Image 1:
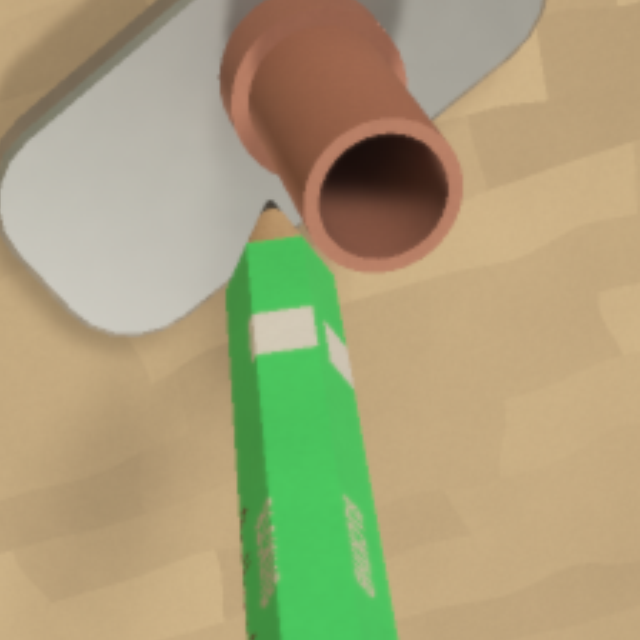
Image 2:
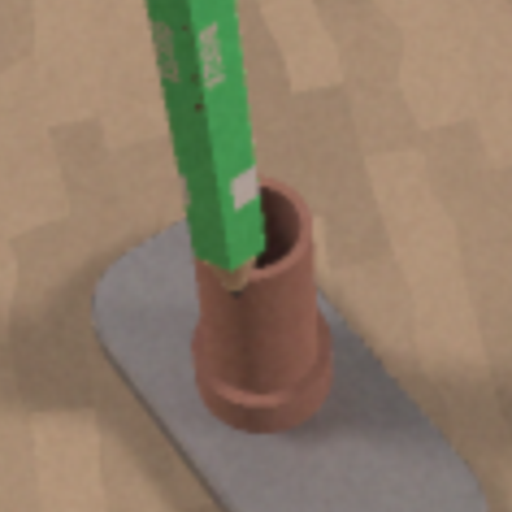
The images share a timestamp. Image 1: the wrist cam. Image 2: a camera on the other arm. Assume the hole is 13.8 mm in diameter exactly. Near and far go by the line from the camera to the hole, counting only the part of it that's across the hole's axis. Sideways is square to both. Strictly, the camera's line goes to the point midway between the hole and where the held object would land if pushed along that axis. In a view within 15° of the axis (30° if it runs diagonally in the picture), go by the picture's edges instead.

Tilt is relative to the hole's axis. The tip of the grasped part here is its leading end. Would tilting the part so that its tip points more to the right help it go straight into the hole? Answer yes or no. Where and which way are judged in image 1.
no
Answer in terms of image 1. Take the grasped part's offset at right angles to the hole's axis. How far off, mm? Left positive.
10.3 mm
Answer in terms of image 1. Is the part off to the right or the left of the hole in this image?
The left
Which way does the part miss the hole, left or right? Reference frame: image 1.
left
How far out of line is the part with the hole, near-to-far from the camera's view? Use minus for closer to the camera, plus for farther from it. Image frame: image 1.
-7.1 mm
